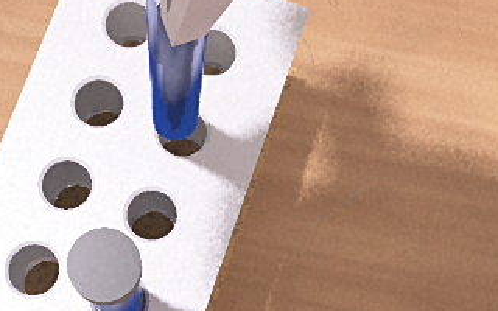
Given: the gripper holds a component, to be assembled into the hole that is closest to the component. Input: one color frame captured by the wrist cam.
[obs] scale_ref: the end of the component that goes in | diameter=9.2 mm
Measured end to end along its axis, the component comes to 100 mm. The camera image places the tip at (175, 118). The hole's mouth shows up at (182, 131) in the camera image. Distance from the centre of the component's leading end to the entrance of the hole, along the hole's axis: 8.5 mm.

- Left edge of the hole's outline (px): (157, 131)
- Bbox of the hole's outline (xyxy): [157, 107, 207, 155]
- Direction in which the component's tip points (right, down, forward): [0.00, 0.24, 0.97]
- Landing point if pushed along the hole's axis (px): (174, 129)
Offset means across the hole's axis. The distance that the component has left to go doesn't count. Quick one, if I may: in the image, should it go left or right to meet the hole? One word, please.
right
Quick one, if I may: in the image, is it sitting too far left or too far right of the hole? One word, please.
left
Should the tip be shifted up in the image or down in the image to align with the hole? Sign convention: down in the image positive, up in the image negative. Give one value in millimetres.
0.3
